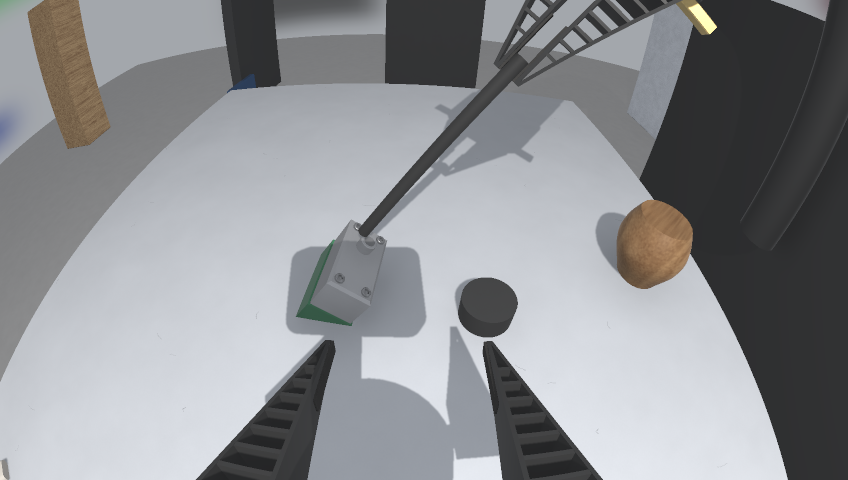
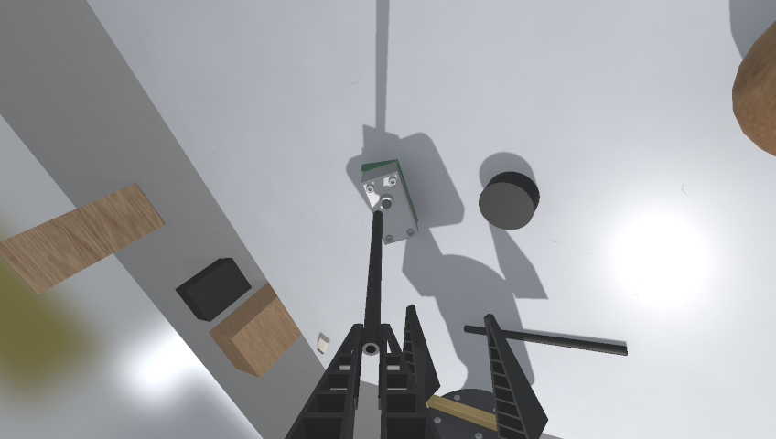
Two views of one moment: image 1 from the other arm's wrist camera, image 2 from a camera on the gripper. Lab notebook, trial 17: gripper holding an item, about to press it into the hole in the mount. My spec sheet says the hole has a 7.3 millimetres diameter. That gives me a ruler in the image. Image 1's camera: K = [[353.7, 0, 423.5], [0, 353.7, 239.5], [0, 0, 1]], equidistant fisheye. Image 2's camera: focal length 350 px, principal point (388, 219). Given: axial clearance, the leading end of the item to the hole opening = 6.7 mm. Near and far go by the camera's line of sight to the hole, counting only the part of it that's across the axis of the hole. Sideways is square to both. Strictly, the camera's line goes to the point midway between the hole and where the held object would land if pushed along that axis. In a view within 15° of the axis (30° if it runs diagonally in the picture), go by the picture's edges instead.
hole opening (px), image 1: (369, 241)
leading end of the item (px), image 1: (363, 232)
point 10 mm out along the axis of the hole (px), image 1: (378, 231)
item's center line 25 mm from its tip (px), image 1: (386, 205)
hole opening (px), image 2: (386, 204)
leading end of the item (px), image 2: (377, 214)
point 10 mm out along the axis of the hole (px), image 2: (386, 209)
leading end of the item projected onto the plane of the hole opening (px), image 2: (378, 211)
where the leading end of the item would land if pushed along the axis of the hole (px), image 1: (357, 238)
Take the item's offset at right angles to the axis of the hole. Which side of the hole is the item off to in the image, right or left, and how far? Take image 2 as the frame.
Left, 6 mm
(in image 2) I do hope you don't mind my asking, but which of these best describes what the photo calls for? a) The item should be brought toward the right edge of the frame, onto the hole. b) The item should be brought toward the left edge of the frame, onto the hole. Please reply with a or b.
a
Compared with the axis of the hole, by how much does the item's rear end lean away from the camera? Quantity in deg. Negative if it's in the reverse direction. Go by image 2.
-1
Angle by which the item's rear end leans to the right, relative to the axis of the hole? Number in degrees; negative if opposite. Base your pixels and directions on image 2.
0
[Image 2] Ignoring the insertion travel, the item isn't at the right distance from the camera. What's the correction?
Bring it closer to the camera.
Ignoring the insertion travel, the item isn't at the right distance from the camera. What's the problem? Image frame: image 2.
It's too far from the camera.
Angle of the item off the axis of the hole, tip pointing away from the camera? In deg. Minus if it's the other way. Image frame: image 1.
-1
